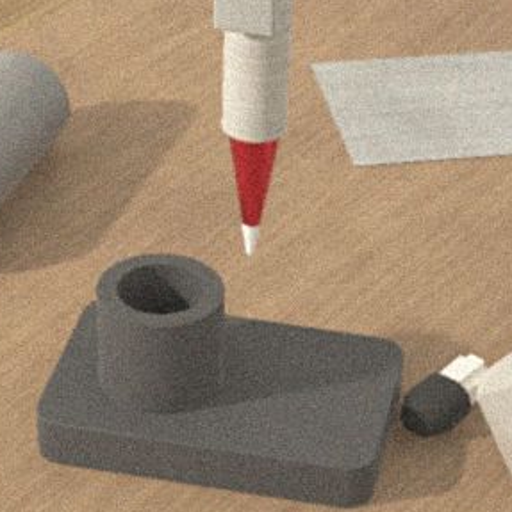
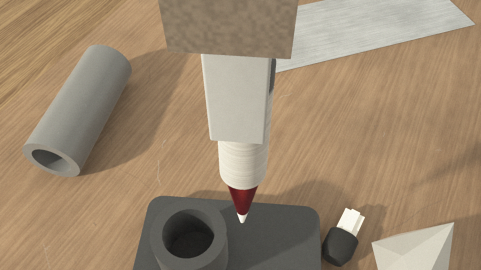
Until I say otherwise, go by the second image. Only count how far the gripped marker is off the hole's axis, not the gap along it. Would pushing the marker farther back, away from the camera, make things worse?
No

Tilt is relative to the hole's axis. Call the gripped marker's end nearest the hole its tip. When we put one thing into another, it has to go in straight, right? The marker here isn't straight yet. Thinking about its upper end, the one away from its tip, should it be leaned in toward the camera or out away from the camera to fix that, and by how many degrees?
In toward the camera, 3 degrees.

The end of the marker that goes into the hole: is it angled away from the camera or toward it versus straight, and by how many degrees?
Toward the camera, 3°

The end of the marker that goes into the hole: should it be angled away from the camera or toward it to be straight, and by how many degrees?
Away from the camera, 3°

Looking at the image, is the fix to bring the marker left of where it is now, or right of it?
The fix is to bring it left.

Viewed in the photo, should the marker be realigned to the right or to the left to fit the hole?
Left
